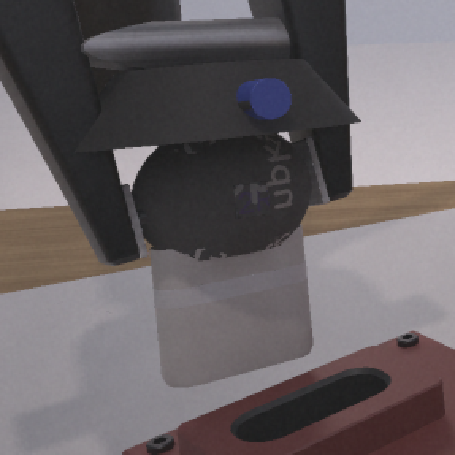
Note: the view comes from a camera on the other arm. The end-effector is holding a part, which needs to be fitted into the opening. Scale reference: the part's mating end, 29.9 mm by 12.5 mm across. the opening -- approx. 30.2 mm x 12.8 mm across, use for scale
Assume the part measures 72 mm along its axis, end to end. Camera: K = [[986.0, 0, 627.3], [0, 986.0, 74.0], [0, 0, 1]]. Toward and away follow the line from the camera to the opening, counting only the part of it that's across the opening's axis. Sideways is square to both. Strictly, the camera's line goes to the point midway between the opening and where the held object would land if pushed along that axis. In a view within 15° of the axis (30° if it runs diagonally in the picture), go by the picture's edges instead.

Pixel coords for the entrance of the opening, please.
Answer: (314, 402)
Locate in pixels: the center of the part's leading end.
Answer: (241, 366)
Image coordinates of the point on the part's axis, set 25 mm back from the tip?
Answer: (229, 246)
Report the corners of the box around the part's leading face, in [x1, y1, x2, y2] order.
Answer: [167, 347, 310, 387]
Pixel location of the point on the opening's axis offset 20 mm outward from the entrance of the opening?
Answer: (303, 307)
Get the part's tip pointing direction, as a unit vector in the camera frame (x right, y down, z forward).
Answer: [0.10, 1.00, 0.00]
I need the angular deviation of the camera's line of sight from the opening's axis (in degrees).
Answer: 63
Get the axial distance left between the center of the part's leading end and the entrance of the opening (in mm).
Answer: 3.8
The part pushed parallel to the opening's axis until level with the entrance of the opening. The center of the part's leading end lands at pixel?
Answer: (243, 383)
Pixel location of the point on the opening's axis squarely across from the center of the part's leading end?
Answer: (312, 384)
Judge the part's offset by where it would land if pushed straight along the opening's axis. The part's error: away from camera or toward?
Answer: Away from the camera.
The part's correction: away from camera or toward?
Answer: Toward the camera.
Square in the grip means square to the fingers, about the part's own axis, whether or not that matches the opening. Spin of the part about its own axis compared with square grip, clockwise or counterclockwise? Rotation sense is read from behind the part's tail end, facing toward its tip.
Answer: counterclockwise
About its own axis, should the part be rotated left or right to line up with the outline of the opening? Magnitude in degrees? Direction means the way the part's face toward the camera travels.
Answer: 4° right
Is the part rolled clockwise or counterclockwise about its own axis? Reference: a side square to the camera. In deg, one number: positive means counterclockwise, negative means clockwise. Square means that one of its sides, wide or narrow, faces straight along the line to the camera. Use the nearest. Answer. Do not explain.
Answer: 19
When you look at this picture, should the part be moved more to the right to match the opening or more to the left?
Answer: right
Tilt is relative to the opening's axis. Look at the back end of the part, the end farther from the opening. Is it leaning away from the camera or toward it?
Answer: Away
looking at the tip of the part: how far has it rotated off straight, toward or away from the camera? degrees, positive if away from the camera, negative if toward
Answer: -11°
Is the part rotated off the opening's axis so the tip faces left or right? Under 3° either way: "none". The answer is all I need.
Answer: none
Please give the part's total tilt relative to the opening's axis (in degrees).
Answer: 11
